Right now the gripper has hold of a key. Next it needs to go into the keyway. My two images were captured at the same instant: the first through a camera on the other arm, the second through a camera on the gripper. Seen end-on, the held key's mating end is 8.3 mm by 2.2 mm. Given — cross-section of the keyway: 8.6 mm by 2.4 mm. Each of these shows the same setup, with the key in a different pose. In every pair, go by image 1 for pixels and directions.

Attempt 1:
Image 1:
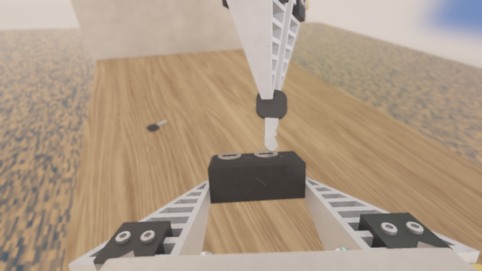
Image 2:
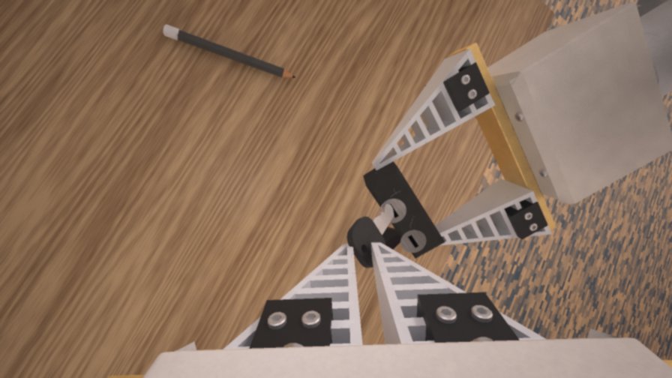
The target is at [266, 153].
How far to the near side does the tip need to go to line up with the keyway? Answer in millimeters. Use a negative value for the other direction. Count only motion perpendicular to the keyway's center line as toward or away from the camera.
1
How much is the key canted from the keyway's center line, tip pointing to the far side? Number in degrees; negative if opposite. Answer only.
-30

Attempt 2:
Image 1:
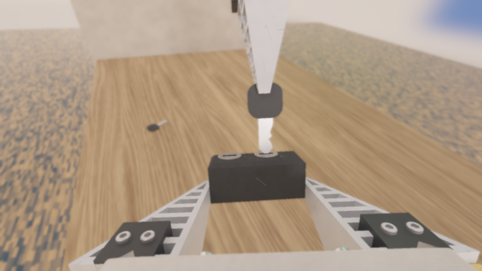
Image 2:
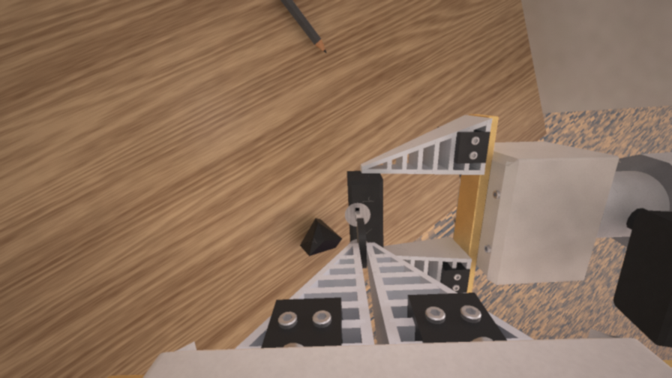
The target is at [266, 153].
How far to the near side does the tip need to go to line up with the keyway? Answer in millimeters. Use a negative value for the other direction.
0
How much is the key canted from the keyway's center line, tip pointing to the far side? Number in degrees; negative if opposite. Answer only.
0

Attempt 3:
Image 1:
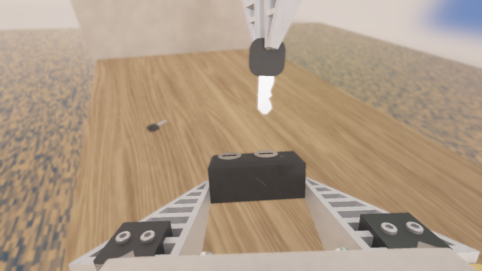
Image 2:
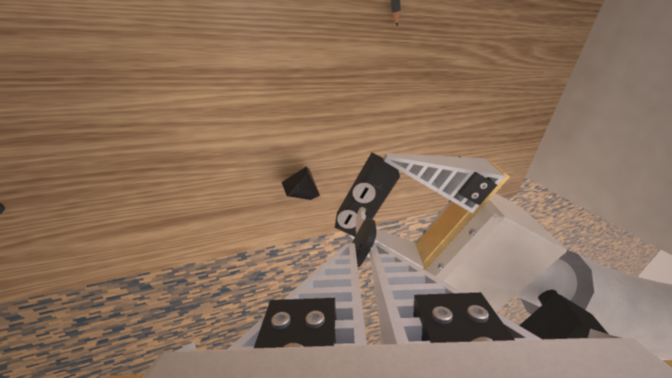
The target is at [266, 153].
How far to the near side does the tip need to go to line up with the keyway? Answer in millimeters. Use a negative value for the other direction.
2

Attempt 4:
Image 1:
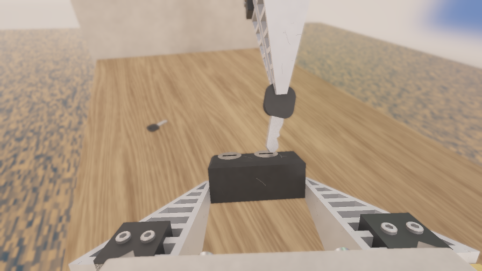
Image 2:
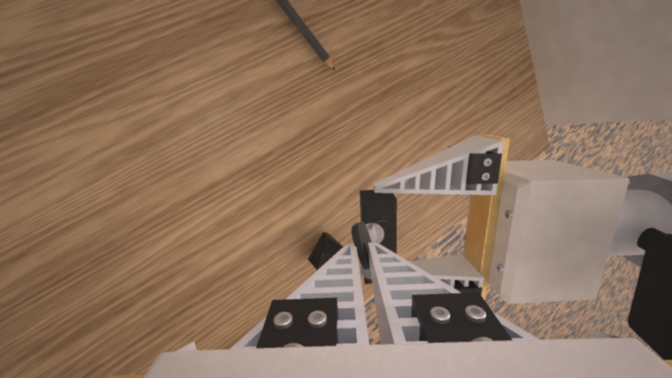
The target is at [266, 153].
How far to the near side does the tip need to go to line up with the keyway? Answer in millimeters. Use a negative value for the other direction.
-1
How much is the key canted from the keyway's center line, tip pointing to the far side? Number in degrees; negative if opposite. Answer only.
-16

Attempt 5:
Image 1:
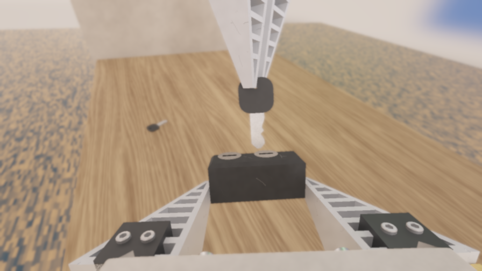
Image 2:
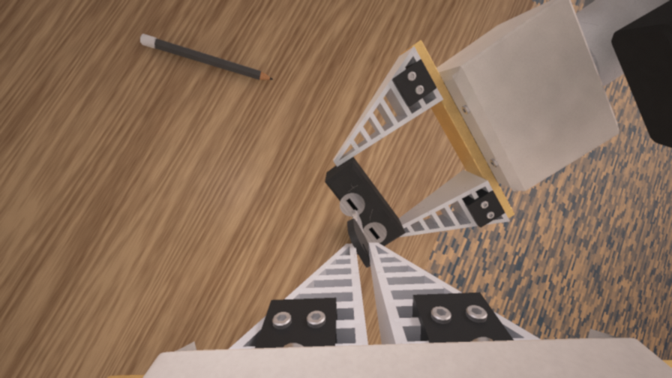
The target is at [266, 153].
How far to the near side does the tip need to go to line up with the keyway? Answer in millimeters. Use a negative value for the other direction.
0
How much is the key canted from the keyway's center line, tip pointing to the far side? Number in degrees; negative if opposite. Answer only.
0

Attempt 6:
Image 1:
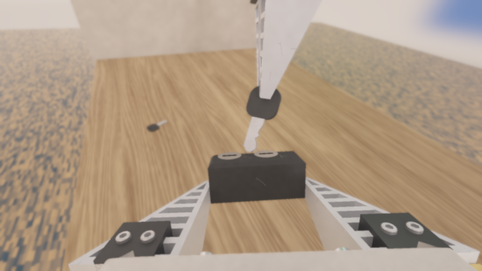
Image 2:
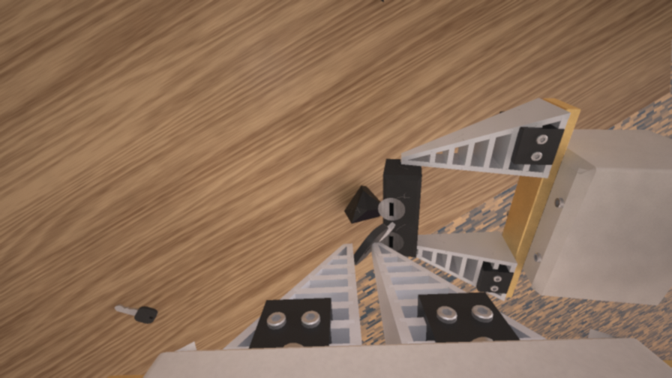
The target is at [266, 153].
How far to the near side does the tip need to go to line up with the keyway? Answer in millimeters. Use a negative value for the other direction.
-1
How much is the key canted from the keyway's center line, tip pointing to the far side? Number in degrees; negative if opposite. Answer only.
-18
